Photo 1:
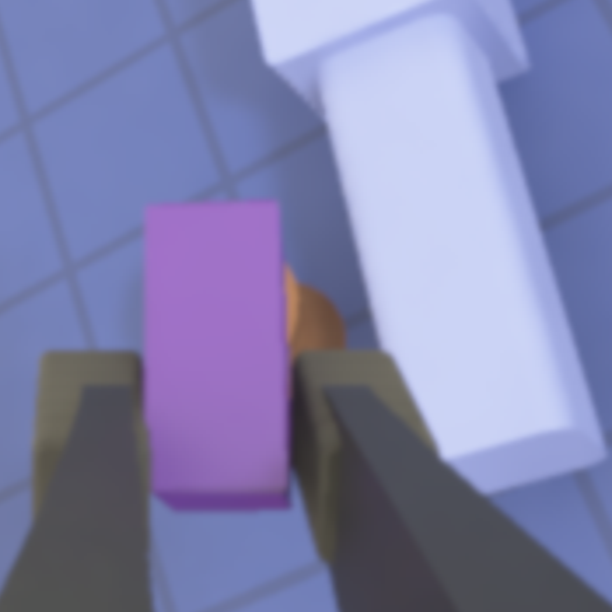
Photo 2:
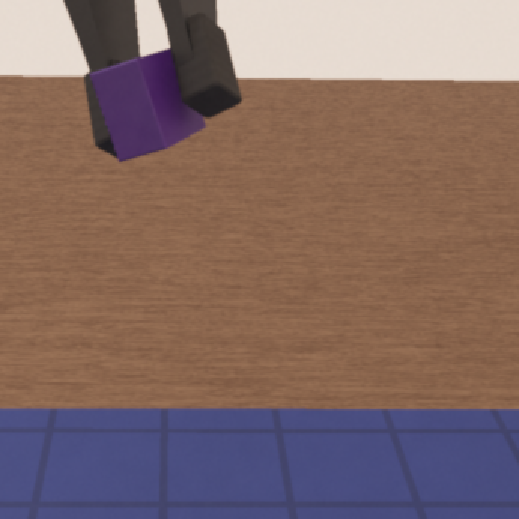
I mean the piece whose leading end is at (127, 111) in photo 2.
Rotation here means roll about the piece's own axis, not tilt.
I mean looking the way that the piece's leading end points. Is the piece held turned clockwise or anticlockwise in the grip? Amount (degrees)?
Anticlockwise, 9 deg
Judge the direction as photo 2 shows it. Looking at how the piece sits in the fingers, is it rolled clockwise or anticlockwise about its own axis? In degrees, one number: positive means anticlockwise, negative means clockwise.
-9
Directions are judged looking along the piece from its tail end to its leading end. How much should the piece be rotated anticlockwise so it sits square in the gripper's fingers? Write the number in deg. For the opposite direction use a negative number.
-9
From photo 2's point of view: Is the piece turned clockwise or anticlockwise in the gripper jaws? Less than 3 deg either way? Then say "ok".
Clockwise
